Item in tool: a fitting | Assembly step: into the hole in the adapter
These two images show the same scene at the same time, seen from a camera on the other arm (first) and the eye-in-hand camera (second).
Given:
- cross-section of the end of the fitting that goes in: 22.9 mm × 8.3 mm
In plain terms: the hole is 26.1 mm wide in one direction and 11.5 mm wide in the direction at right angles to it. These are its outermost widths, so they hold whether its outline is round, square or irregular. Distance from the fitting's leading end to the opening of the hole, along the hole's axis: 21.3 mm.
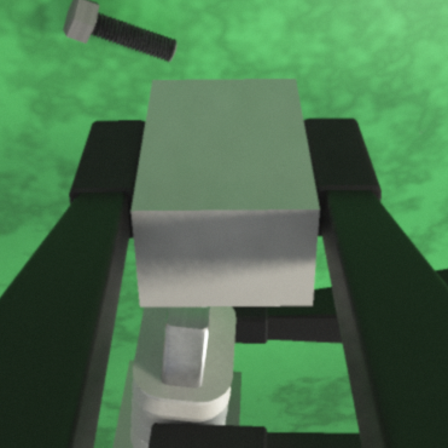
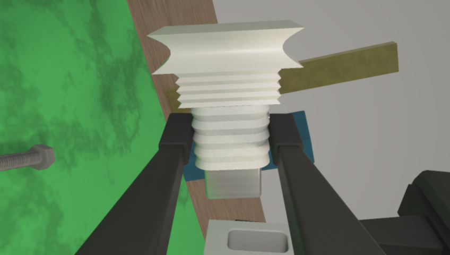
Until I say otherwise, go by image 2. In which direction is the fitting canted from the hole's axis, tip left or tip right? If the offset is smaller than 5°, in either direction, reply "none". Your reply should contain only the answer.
none

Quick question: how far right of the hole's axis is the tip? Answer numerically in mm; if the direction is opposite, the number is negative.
-10.9

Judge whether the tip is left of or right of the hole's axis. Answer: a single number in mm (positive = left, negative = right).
10.9

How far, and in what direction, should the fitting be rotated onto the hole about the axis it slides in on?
3 degrees clockwise

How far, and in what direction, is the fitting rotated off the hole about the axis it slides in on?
3 degrees counterclockwise

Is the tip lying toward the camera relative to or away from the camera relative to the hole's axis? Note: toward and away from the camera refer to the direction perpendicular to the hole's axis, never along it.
Away

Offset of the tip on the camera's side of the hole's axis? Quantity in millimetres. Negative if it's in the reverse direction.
-4.6

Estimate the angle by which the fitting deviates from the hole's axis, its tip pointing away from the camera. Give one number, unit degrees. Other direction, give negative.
-6

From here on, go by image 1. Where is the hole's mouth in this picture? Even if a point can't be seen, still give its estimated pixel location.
(213, 236)

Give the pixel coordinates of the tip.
(192, 286)

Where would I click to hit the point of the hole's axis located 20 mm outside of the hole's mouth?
(215, 320)

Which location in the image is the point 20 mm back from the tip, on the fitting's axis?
(185, 351)

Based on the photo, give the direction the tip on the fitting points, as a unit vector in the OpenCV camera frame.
[0.09, -0.80, -0.59]

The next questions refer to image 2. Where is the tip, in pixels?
(233, 193)

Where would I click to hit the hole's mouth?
(257, 239)

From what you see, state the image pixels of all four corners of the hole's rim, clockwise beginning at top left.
(228, 228), (286, 231), (289, 252), (227, 248)

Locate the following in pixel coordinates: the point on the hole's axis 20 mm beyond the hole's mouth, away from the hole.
(260, 204)

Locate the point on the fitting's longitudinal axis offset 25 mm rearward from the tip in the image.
(231, 138)

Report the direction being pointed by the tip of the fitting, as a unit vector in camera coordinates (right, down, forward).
[0.05, 0.93, 0.37]

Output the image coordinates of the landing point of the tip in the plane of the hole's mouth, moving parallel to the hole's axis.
(233, 230)

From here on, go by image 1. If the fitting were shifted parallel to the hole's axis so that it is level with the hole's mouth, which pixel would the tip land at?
(188, 199)
